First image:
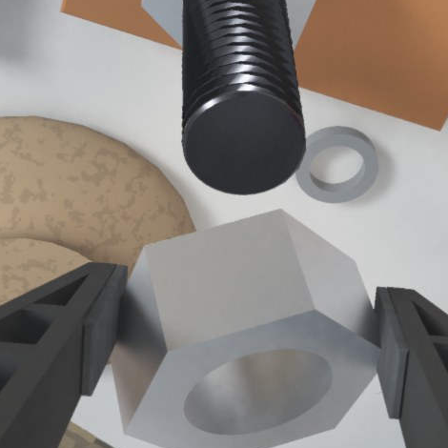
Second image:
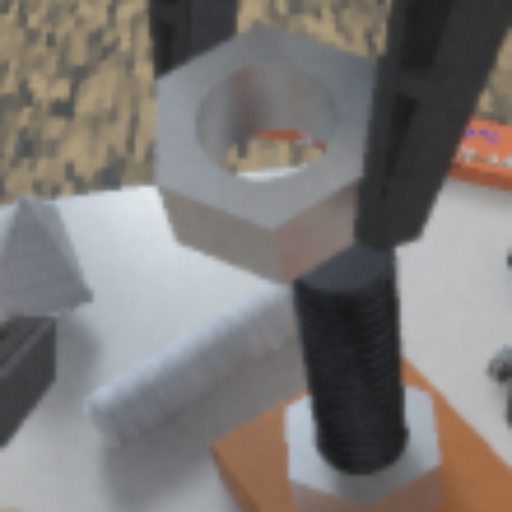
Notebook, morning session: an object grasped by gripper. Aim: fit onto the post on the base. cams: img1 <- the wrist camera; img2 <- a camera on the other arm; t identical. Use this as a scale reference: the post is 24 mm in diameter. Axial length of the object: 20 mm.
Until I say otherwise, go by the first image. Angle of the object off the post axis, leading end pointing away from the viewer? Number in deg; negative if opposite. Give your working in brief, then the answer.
Leading end at (231, 294)
20 mm back along its center line: (259, 391)
If it were straight, that would be at (235, 379)
The difference has a component of 18.0 px away from the viewer
At about 4.34 px/mm, that's 18.0 / 4.34 = 4.1 mm
Its back end leans asin(4.1 / 20) = 12° that way, so its leading end points toward the viewer
=> -12

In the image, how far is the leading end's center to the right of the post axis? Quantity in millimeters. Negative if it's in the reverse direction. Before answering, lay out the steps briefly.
Leading end at (231, 294), post at (244, 147)
Gap along the axis ≈ 27.4 mm
Pushed straight on, it lands at (227, 199)
Its miss has a component of 20.2 px to the left
Scale that way ≈ 5.3 px/mm
Offset = 20.2 / 5.3 = 3.8 mm
=> -3.8

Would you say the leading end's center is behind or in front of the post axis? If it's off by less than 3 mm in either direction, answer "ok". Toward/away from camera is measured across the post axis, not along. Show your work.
The first image: leading end at (231, 294), post at (244, 147)
The second image: leading end at (277, 182), post at (340, 253)
Let g be the gap along the axis, d the offset away from the first image's camera, and s the offset to the right in the first image
s ≈ -3.8 mm
In the first image it looks 25.0 mm out along the axis: 0.55 g + 0.83 d + 0.02 s = 25.0
In the second image it looks 14.5 mm out along the axis: 0.71 g - 0.55 d - 0.44 s = 14.5
Solving: g = 27.4 mm, d = 12.1 mm
=> Behind

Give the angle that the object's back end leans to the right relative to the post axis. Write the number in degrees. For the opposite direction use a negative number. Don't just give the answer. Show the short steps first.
Leading end at (231, 294)
20 mm back along its center line: (259, 391)
If it were straight, that would be at (235, 379)
The difference has a component of 23.1 px to the right
At about 6.33 px/mm, that's 23.1 / 6.33 = 3.6 mm
Its back end leans asin(3.6 / 20) = 10° that way, so its leading end points to the left
=> 10
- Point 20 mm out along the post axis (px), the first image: (249, 212)
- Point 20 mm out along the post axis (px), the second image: (332, 181)
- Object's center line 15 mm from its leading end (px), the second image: (269, 136)
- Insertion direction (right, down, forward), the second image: [0.06, 0.67, 0.74]
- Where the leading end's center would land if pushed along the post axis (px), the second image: (293, 282)
